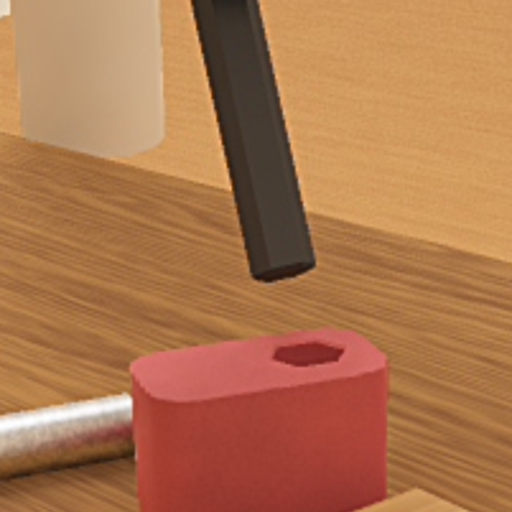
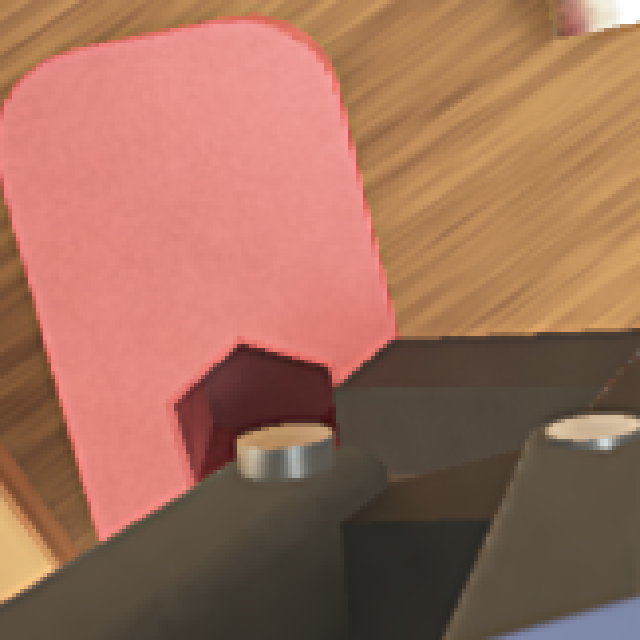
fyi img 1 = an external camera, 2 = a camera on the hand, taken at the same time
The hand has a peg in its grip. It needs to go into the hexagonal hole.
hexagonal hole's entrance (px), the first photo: (307, 352)
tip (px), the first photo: (284, 274)
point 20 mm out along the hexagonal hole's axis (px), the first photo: (305, 261)
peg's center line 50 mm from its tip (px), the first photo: (235, 50)
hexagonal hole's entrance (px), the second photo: (262, 429)
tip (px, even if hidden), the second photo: (396, 419)
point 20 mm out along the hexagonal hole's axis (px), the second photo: (255, 472)
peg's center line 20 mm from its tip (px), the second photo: (516, 420)
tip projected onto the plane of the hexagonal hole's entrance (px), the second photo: (392, 393)
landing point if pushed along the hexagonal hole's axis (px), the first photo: (286, 334)

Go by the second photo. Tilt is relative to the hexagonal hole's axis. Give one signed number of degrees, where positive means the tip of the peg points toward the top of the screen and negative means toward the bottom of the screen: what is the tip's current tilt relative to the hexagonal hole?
-7.7

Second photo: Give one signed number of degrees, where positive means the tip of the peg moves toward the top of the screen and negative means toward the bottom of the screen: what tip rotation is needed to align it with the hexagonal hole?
7.7

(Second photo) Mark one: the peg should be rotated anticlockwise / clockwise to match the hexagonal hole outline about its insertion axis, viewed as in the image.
anticlockwise

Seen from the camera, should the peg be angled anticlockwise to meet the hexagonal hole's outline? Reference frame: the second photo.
Yes

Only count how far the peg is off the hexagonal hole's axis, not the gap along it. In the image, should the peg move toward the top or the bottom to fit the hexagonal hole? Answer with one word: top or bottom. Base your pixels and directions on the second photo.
bottom

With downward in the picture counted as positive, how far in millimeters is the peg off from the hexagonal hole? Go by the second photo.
-2.9 mm
